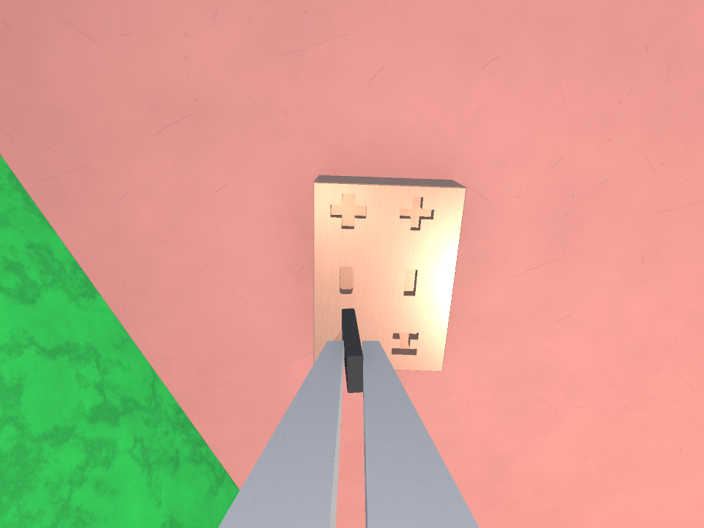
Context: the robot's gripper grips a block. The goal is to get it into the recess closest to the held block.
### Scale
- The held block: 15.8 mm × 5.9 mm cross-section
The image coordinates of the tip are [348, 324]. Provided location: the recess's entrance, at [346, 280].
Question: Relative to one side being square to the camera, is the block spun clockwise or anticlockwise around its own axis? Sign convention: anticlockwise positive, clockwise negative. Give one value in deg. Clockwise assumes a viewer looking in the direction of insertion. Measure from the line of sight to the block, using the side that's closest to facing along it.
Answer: -6
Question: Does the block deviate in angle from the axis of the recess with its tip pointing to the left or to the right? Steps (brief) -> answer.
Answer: Tip at [348, 324]
30 mm back along its center line: [353, 363]
If it were straight, that would be at [346, 362]
The difference has a component of 7.2 px to the right
At about 2.66 px/mm, that's 7.2 / 2.66 = 2.7 mm
Its back end leans asin(2.7 / 30) = 5° that way, so its tip points to the left
Answer: Left
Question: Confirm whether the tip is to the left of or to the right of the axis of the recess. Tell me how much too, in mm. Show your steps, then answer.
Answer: Tip at [348, 324], recess at [346, 280]
Gap along the axis ≈ 63.4 mm
Pushed straight in, it lands at [350, 273]
Its miss has a component of 4.0 px to the right
Scale that way ≈ 1.64 px/mm
Offset = 4.0 / 1.64 = 2.4 mm
Answer: Right, 2.4 mm
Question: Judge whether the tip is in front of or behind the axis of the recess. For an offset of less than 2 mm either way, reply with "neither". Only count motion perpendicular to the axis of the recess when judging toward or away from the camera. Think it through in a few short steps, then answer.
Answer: Tip at [348, 324], recess at [346, 280]
Gap along the axis ≈ 63.4 mm
Pushed straight in, it lands at [350, 273]
Its miss has a component of 6.9 px toward the viewer
Scale that way ≈ 1.53 px/mm
Offset = 6.9 / 1.53 = 4.5 mm
Answer: In front
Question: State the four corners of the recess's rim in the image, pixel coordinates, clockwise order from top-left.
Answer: [339, 266], [353, 266], [352, 294], [339, 293]
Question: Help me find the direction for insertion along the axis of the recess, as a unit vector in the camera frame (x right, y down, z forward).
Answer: [0.01, -0.33, 0.94]
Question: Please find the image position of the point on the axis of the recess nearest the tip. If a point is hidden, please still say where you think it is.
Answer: [342, 332]
